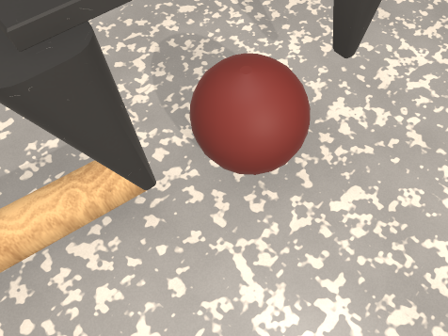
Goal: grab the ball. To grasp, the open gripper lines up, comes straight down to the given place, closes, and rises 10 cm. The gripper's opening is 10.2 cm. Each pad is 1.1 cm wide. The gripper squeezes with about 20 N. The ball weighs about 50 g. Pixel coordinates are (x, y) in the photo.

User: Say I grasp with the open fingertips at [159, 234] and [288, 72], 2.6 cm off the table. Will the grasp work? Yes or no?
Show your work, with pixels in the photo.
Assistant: Way in: clear.
The fingers overlap it by 2.8 cm from their tips.
Width at the pads: 5.4 cm
Once gripped, the pads press on it head-on.
Weight: about 50 g
Center of mass: [250, 115], 0.1 cm horizontally from the middle of where it's gripped
The pads can hold that.
Answer: Yes
